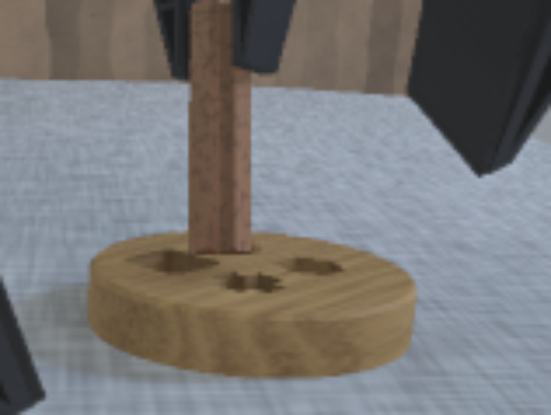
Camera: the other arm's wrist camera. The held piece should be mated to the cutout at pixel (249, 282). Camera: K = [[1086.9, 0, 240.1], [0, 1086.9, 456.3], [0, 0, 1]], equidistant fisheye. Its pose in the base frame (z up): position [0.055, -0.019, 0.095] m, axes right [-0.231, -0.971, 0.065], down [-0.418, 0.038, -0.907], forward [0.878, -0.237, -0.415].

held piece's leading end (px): [218, 252]
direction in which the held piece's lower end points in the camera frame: [-0.01, 0.99, 0.11]
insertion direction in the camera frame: [-0.07, 0.91, 0.42]
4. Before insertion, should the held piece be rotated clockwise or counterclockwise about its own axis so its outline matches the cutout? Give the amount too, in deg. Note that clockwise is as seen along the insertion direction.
counterclockwise, 1°
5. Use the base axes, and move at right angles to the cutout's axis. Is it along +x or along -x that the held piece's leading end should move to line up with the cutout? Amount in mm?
Hard to tell from this view: somewhere between 12.0 mm -x and 0.0 mm. A closer look or another angle would help.
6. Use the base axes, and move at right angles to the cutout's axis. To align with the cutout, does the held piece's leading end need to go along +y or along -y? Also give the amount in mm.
-y, 7.1 mm
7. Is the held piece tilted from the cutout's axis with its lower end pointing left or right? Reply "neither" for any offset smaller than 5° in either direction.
neither
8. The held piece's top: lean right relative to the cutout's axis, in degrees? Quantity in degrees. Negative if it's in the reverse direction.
-3
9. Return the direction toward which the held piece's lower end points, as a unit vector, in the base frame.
[-0.32, 0.02, -0.95]
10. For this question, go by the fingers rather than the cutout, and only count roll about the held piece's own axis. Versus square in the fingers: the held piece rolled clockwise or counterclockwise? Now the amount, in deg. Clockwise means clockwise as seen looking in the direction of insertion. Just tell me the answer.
0°
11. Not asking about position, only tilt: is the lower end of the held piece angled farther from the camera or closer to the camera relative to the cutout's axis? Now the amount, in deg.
closer, 18°
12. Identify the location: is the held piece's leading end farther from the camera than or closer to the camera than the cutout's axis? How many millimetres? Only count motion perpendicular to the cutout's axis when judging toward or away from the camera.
Unclear from this view: probably between 4.0 mm farther and 20.0 mm farther. A closer look or another angle would help.
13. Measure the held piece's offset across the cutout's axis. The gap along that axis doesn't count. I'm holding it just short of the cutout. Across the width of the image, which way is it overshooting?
To the left.
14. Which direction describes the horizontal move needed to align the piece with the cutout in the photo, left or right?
Right
